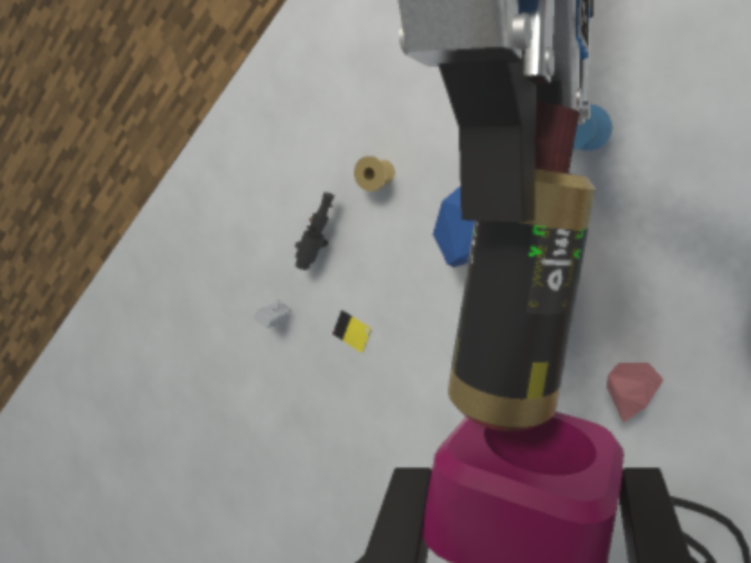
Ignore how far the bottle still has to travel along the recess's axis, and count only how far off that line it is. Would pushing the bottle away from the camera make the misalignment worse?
No
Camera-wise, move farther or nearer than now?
Farther
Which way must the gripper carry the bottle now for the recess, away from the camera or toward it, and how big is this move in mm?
Away from the camera, 4.1 mm.
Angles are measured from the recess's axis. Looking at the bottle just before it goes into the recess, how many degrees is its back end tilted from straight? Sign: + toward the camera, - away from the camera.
+2.3°
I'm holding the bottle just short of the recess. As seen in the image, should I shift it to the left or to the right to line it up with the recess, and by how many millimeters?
To the right, 8.8 mm
